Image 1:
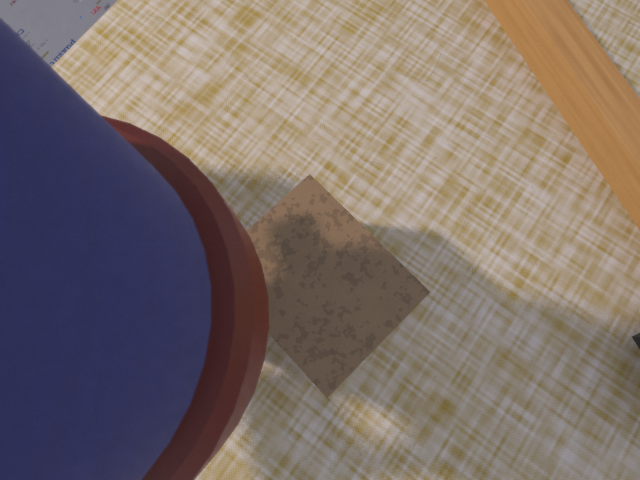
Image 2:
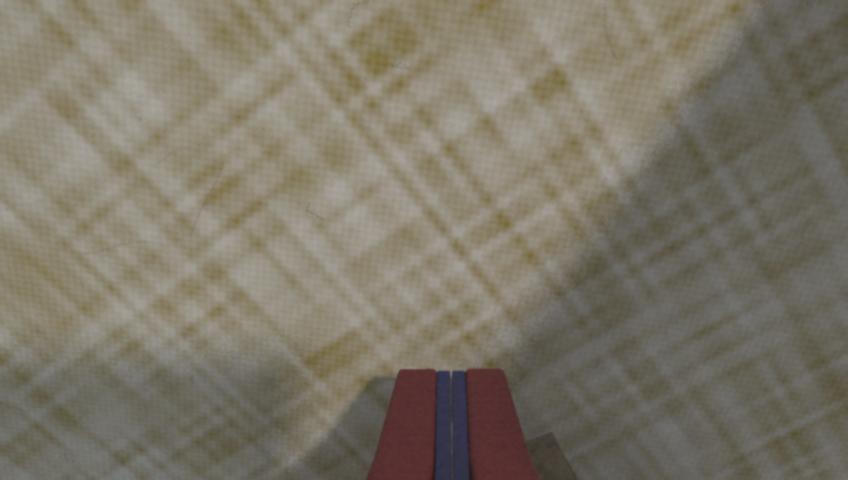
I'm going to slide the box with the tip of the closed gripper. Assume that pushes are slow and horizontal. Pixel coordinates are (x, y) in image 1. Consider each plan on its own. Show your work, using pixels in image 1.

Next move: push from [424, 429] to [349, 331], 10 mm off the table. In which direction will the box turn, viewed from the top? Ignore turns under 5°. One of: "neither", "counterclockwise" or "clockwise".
Center of mass: [318, 287]
The line of the push goes through the center of mass.
That leaves almost no lever to turn it.
Answer: neither

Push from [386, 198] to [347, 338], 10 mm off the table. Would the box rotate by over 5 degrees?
Center of mass: [318, 287]
Looking along the push, its line passes 19 mm left of the center of mass.
Pushing on the left turns it clockwise.
Answer: Yes.
